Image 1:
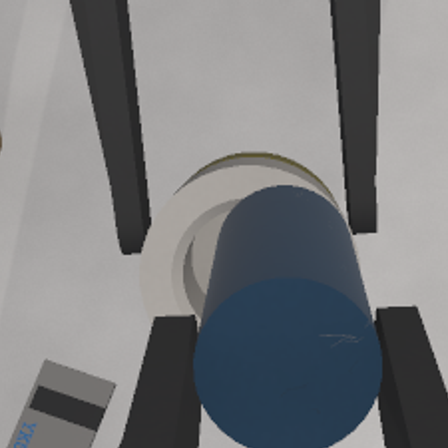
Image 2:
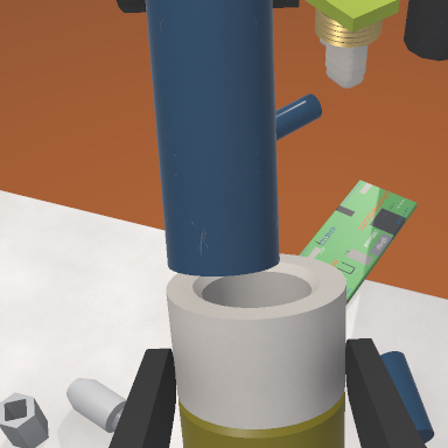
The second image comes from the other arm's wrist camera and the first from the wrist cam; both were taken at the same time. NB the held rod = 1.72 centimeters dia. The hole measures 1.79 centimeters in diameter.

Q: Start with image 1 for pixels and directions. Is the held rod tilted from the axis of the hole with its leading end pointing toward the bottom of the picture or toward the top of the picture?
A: Up

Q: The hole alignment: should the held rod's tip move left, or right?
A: Left

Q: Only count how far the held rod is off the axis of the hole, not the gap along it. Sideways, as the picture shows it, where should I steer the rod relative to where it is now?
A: Further left

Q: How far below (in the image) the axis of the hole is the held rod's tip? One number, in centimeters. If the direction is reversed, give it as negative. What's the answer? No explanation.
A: -0.39

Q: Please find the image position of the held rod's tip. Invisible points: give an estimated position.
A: (284, 252)

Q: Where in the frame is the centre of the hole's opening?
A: (250, 276)

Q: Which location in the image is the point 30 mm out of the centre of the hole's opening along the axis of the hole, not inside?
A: (243, 321)

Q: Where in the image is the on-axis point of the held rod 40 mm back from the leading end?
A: (287, 353)

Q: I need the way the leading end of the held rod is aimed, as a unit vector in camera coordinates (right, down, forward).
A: [-0.01, -0.28, 0.96]

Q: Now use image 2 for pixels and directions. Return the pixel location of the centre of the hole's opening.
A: (256, 282)

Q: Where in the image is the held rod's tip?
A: (224, 262)

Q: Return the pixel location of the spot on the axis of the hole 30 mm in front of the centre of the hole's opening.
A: (246, 87)

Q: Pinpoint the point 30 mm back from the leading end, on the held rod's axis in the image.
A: (212, 52)

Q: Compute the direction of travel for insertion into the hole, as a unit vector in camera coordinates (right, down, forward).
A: [0.03, 0.90, 0.44]

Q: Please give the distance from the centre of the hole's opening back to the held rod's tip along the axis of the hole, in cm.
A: 0.50 cm

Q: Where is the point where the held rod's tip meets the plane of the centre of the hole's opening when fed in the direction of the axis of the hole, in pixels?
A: (226, 292)

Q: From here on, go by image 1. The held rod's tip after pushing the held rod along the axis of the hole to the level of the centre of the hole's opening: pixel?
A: (284, 247)

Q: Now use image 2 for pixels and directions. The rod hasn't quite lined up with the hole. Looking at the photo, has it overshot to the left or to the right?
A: It has overshot to the left.
